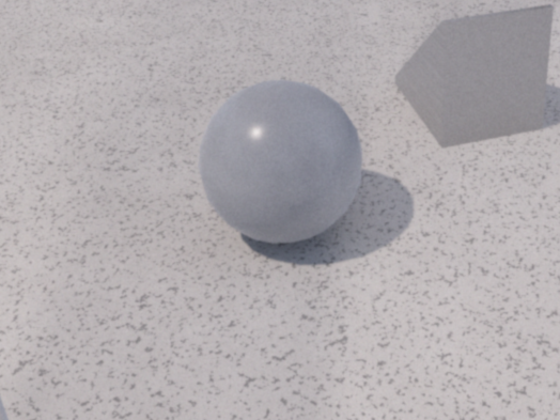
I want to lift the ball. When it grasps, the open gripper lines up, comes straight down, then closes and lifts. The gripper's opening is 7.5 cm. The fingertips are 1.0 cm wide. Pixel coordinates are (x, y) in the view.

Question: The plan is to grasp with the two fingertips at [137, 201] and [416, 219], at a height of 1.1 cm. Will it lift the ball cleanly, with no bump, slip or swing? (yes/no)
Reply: yes
